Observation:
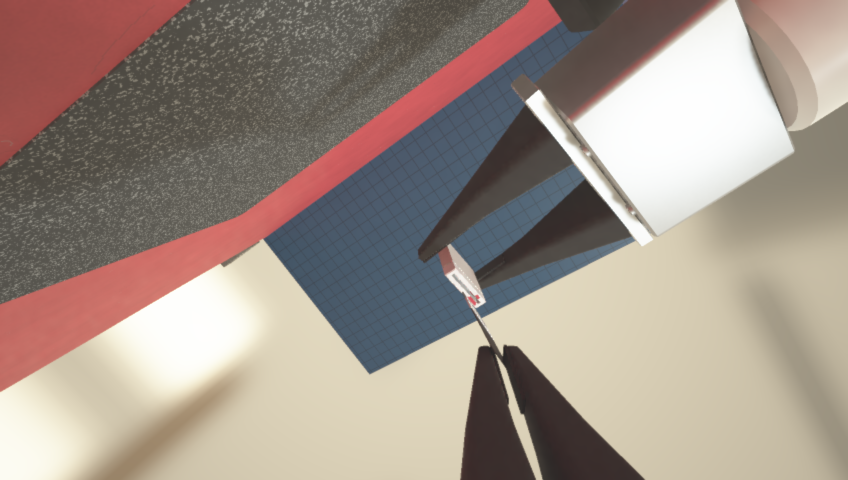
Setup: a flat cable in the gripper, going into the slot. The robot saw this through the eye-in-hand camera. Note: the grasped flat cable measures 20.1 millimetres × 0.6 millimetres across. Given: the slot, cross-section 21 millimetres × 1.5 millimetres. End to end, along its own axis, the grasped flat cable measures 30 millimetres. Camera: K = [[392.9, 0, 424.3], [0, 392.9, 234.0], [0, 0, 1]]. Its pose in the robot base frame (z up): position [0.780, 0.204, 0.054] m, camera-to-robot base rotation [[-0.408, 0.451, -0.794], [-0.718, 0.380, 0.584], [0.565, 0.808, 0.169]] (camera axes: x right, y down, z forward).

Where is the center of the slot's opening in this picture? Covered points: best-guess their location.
(466, 289)

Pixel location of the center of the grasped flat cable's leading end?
(473, 307)

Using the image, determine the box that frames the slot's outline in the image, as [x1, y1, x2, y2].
[451, 273, 480, 304]

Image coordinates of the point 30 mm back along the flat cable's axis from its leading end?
(503, 363)

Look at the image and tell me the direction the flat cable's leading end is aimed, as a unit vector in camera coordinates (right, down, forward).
[-0.22, -0.45, 0.87]

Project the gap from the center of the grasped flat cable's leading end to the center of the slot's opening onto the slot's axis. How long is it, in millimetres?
11.7 mm

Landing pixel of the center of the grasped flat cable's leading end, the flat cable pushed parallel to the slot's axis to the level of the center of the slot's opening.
(466, 288)

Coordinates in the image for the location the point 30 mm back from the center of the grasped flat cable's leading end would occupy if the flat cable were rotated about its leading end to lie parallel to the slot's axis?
(496, 370)

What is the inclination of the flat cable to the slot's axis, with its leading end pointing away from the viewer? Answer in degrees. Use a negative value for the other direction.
3.4

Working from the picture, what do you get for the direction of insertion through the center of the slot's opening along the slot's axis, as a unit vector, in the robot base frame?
[-0.84, 0.39, -0.37]

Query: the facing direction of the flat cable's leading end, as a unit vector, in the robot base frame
[-0.80, 0.49, -0.34]

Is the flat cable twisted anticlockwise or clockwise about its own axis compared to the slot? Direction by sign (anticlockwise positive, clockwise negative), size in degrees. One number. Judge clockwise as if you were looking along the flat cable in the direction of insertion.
-6.6

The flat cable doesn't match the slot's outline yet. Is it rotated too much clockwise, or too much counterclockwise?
It's rotated too much clockwise.

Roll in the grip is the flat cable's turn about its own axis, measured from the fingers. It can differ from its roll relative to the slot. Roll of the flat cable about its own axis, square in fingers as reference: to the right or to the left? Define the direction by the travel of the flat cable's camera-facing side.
left

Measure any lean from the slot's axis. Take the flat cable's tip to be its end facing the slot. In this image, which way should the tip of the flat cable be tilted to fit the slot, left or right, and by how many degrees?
Right, 5.5 degrees

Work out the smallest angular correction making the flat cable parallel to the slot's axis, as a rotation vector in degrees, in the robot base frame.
[-3, -1, 6]

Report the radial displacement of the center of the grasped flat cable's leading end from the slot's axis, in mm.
0.4 mm
